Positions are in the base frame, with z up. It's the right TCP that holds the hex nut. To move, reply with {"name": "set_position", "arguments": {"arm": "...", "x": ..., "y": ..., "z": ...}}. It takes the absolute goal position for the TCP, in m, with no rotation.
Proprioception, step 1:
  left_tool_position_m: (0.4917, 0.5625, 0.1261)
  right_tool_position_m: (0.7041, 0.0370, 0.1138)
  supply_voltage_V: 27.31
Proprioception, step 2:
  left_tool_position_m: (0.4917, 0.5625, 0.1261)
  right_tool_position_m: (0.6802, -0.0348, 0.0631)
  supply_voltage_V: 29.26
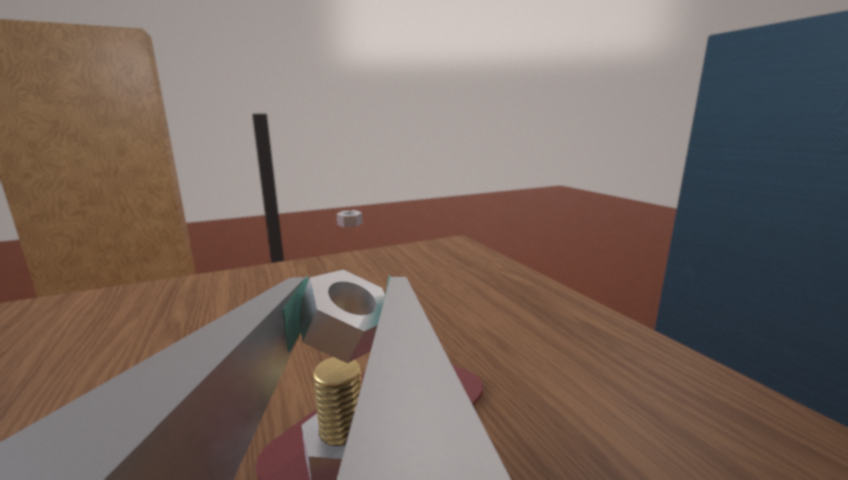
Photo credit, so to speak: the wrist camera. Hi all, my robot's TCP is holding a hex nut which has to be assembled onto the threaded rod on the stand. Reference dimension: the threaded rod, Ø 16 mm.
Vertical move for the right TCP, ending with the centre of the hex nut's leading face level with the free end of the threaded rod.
{"name": "set_position", "arguments": {"arm": "right", "x": 0.6802, "y": -0.0348, "z": 0.0490}}
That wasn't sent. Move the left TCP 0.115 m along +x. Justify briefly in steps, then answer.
Now at (0.4917, 0.5625, 0.1261)
Move by (0.1150, 0.0000, 0.0000)
x: 0.4917 + 0.1150 = 0.6067
y: 0.5625 + 0.0000 = 0.5625
z: 0.1261 + 0.0000 = 0.1261
=> {"name": "set_position", "arguments": {"arm": "left", "x": 0.6067, "y": 0.5625, "z": 0.1261}}
